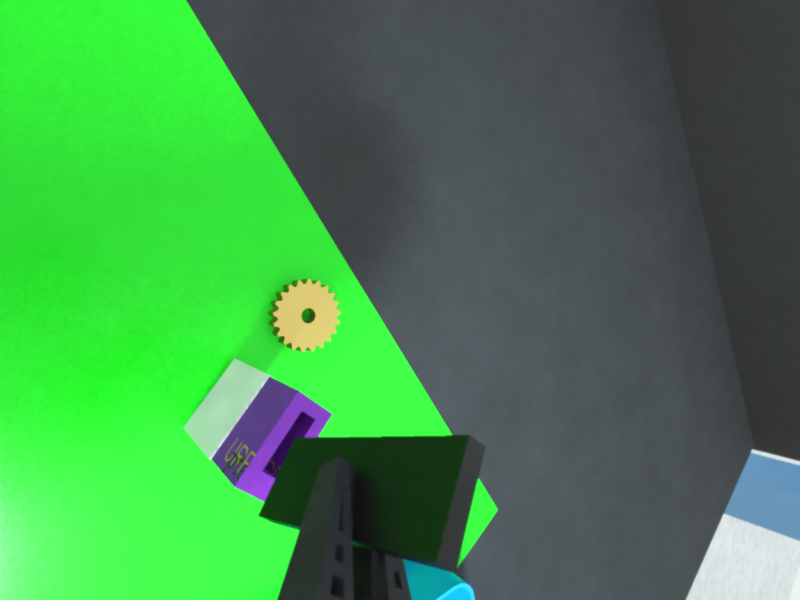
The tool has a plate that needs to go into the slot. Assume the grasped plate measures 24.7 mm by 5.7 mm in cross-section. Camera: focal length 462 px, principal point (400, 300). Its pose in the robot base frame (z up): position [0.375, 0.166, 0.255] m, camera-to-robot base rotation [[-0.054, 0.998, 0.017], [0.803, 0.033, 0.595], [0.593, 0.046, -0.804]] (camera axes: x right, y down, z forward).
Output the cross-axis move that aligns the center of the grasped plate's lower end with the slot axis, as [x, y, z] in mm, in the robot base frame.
[2.5, 17.0, 0.0]
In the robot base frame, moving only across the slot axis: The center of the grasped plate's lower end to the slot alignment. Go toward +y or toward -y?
+y
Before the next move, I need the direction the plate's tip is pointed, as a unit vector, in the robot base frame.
[0.27, -0.09, -0.96]
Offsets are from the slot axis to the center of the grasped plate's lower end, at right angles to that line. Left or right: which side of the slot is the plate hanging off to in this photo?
left
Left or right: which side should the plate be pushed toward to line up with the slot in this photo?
right
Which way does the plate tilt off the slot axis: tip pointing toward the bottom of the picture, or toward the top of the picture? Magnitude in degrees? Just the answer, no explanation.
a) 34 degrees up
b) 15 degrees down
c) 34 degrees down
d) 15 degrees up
b
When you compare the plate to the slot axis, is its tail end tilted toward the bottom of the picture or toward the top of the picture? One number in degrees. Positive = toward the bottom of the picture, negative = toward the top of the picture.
-15
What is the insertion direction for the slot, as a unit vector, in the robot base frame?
[0.00, 0.00, -1.00]
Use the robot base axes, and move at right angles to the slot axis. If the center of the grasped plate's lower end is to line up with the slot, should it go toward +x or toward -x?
+x
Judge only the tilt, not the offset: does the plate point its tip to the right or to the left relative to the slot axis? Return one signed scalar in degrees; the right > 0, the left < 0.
-6
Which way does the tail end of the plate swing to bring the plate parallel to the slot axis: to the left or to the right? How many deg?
Left, 6 degrees
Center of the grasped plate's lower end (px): (284, 478)
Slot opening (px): (289, 444)
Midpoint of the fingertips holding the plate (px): (354, 475)
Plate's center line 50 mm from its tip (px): (384, 490)
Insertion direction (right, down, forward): [-0.59, -0.05, 0.80]
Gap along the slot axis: 35.6 mm
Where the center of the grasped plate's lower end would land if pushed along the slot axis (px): (247, 444)
